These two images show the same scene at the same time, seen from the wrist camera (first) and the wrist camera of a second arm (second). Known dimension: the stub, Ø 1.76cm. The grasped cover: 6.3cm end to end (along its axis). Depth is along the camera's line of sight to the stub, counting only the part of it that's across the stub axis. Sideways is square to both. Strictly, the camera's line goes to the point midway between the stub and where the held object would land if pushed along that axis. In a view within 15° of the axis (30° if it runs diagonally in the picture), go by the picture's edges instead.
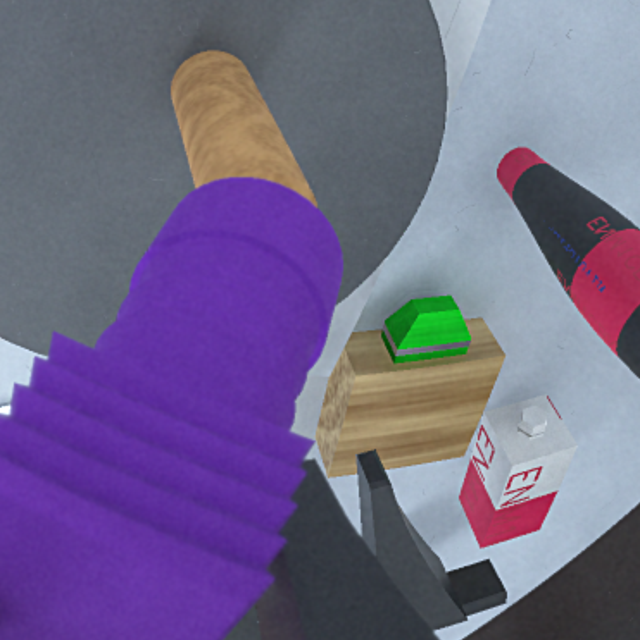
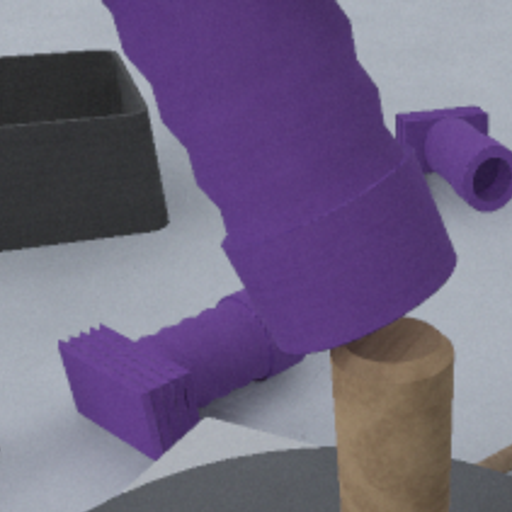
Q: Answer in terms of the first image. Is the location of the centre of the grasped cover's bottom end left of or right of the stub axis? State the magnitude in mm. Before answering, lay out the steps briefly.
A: Leading end at [252, 258], stub at [266, 229]
Gap along the axis ≈ 5.7 mm
Pushed straight on, it lands at [244, 236]
Its miss has a component of 22.4 px left
Scale that way ≈ 6.58 px/mm
Offset = 22.4 / 6.58 = 3.4 mm
Answer: Left, 3.4 mm

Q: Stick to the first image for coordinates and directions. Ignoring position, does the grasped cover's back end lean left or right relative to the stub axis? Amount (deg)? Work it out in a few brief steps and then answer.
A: Leading end at [252, 258]
50 mm back along its center line: [122, 529]
If it were straight, that would be at [343, 553]
The difference has a component of 199.9 px left
At about 10.37 px/mm, that's 199.9 / 10.37 = 19.3 mm
Its back end leans asin(19.3 / 50) = 23° that way, so its leading end points right
Answer: Left, 23°

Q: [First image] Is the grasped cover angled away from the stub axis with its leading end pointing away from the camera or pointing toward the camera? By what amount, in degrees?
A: Away, 11°
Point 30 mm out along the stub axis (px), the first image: [316, 366]
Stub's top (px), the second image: [392, 338]
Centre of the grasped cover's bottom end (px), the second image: [366, 300]
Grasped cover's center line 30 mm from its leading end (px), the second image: [253, 67]
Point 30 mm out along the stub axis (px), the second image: [387, 102]
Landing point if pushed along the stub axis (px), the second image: [367, 339]

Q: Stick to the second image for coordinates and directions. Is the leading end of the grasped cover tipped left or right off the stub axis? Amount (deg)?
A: Right, 24°
